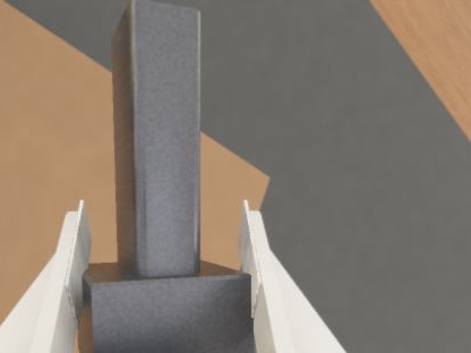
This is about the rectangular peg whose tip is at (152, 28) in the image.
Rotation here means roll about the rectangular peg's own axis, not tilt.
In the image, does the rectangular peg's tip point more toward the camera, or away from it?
away
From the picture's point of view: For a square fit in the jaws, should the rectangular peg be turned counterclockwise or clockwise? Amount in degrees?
17° counterclockwise
